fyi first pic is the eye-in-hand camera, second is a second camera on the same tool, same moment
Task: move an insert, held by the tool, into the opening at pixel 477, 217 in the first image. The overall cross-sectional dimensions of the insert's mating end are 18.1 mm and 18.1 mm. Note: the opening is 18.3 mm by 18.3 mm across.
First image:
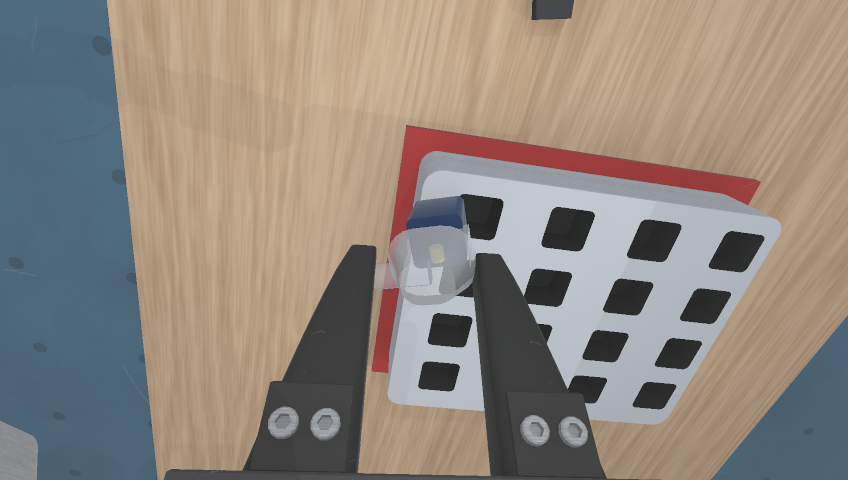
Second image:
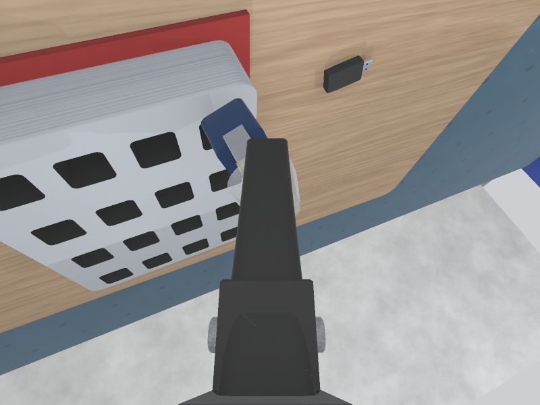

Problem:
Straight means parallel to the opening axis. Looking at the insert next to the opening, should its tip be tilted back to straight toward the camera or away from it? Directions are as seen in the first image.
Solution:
Its tip should be tilted back toward the camera.
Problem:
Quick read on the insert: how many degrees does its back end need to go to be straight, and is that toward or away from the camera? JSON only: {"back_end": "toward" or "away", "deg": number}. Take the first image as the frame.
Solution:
{"back_end": "away", "deg": 5}
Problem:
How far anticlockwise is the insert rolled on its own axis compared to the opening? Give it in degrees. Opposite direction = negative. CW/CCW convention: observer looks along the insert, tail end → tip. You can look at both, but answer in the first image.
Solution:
19
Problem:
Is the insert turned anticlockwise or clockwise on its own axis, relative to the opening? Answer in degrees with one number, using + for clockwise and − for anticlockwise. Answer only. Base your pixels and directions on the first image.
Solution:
-19
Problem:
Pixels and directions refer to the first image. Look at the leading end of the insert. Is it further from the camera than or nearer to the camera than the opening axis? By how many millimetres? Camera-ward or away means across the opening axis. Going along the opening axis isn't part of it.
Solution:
nearer, 8.1 mm
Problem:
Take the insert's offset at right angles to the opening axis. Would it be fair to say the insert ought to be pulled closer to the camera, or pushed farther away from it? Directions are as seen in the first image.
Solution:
pushed
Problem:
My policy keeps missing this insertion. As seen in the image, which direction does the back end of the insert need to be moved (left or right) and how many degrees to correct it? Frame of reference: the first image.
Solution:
Right, 9 degrees
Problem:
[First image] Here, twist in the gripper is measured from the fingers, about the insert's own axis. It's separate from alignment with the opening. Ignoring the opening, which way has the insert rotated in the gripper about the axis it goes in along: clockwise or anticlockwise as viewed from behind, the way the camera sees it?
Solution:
anticlockwise
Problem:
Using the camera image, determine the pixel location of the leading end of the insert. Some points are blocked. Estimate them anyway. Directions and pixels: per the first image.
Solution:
[441, 220]
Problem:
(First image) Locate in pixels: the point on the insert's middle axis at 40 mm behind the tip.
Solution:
[429, 272]
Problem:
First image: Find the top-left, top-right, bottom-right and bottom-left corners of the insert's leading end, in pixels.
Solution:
[415, 201], [461, 195], [468, 239], [422, 244]
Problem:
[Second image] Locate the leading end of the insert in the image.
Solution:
[228, 124]
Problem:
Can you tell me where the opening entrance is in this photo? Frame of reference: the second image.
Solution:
[221, 132]
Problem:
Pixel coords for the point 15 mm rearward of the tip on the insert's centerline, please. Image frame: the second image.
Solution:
[243, 147]
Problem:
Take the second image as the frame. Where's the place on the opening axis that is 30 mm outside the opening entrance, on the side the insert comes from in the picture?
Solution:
[245, 186]
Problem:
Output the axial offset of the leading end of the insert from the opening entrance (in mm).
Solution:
10.1 mm
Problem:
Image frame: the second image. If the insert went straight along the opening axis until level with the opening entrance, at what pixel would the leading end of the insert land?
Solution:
[220, 106]
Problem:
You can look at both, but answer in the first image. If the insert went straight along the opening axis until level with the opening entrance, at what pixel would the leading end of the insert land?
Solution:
[439, 210]
